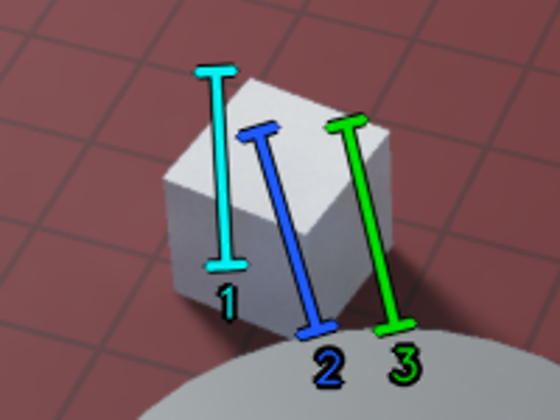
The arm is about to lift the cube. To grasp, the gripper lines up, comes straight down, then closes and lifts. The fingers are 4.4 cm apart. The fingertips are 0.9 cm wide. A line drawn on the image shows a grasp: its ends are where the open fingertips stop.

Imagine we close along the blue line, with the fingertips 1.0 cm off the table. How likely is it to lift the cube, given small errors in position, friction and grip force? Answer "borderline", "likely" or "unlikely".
likely
